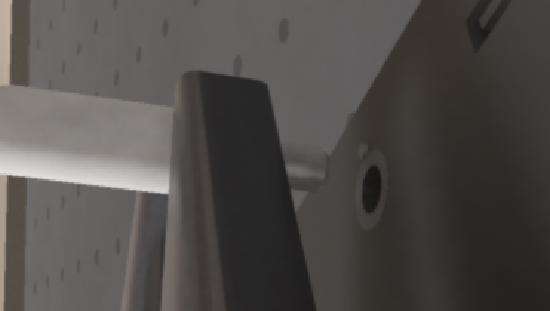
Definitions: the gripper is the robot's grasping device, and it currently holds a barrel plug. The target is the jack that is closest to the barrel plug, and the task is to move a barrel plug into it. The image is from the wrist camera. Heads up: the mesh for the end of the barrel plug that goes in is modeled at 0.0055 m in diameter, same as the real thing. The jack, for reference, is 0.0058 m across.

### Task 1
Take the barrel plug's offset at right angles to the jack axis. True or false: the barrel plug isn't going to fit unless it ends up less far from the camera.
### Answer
True
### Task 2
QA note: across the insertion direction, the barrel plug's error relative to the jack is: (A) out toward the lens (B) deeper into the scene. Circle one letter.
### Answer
B
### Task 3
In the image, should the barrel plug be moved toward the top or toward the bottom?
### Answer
Bottom
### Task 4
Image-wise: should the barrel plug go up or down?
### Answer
Down
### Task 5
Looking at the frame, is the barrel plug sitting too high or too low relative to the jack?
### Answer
Too high
